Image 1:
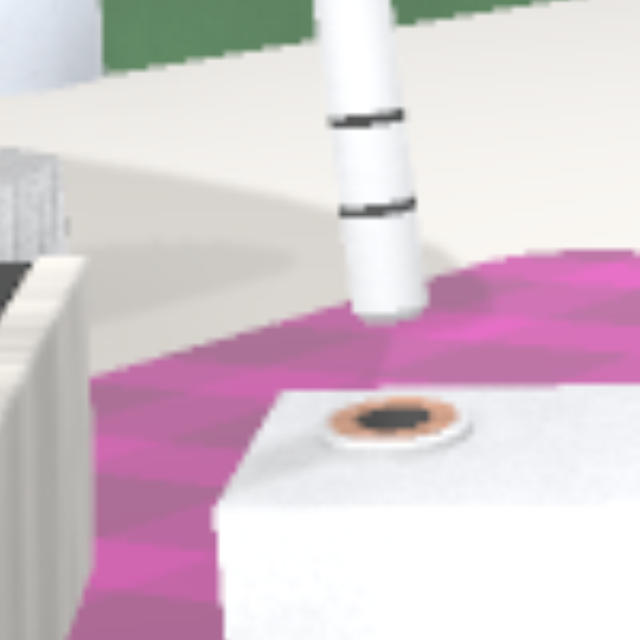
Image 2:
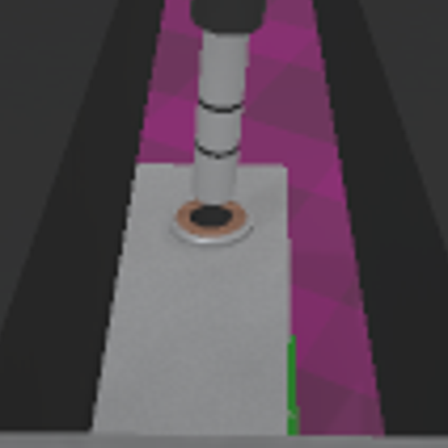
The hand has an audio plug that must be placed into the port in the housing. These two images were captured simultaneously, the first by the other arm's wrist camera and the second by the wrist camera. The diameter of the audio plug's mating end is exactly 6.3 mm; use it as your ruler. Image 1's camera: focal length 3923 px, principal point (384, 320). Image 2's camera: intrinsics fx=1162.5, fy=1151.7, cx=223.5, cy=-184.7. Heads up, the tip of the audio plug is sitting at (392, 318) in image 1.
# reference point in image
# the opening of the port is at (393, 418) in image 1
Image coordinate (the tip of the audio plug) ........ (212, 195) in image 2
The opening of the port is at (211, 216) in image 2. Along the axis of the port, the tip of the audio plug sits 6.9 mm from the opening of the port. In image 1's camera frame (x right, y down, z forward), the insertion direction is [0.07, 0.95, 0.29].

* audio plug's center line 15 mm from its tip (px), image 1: (369, 140)
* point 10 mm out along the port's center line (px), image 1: (385, 302)
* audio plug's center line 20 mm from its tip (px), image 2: (222, 79)
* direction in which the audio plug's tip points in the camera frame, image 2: [-0.07, 0.94, 0.34]
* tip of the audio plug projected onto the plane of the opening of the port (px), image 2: (212, 238)
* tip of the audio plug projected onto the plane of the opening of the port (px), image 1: (397, 396)

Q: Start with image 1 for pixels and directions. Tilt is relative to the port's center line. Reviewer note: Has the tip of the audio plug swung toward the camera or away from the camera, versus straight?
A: The tip has swung 8° toward the camera.

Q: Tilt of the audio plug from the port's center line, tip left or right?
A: right

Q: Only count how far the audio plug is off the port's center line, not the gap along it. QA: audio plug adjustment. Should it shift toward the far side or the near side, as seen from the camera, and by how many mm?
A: Near side, 5.7 mm

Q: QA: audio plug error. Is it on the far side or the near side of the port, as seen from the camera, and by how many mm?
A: Far side, 5.7 mm
